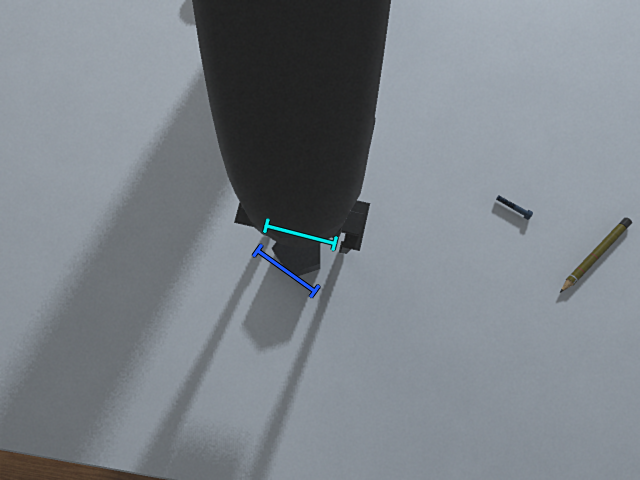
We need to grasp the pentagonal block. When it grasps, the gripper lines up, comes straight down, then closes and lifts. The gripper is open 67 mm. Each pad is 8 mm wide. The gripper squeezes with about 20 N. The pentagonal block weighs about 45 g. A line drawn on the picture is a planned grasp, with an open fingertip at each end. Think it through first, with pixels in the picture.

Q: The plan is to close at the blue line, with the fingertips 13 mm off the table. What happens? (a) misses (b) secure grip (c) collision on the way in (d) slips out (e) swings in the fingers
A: Open fingertips: (257, 250) and (314, 291)
Way in: clear.
The fingers overlap it by 21 mm from their tips.
They meet a corner or a slope.
That's too steep for friction to hold.
Answer: d
